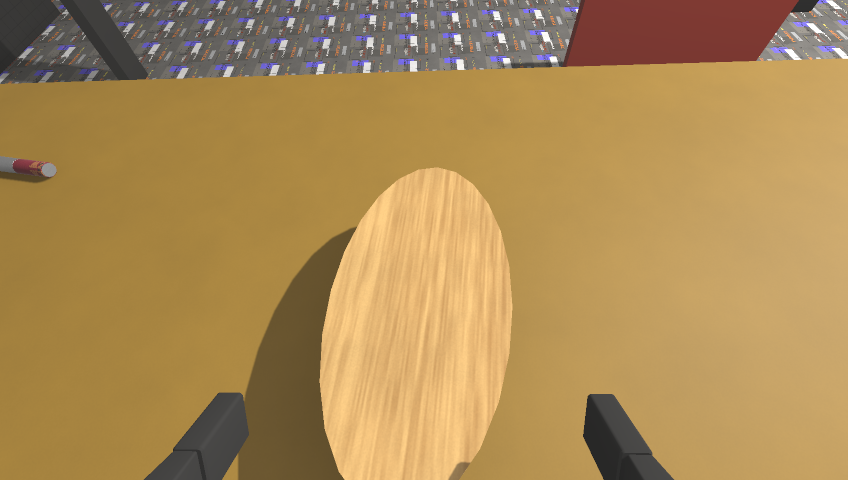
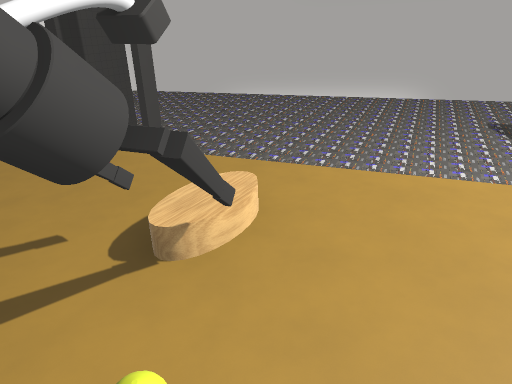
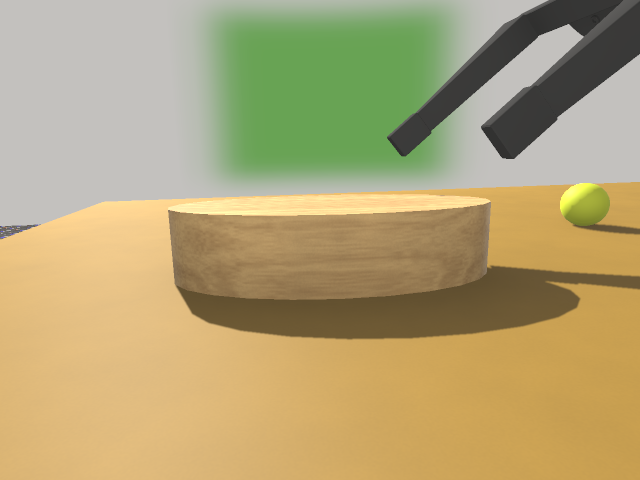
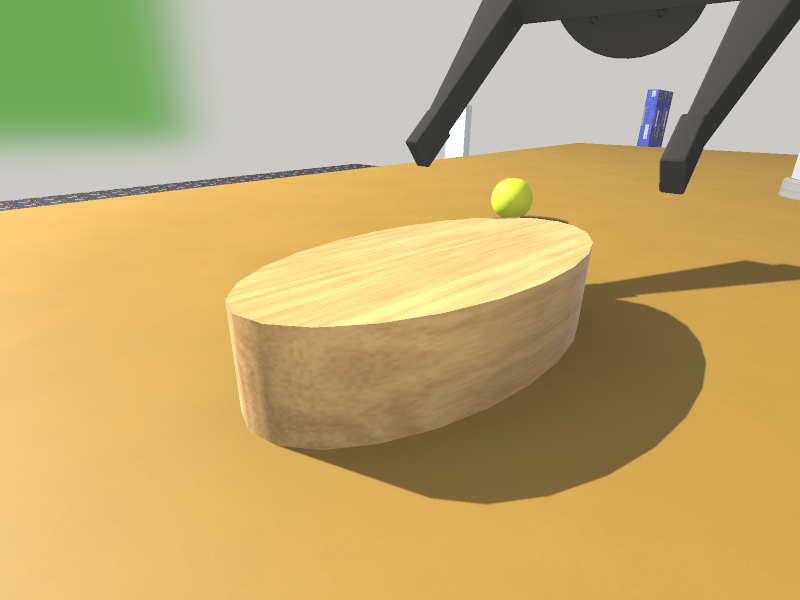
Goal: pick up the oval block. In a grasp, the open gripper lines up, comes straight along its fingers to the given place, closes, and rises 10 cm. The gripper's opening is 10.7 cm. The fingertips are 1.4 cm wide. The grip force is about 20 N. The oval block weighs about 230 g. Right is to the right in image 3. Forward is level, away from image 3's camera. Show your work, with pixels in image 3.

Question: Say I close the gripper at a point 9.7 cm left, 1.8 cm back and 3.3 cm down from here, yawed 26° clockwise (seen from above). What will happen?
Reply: Open fingertips: [181, 238] and [283, 204]
Their height above the table: 3.2 cm
Way in: a finger hits the oval block at [313, 196].
Answer: A finger hits the oval block on the way in.
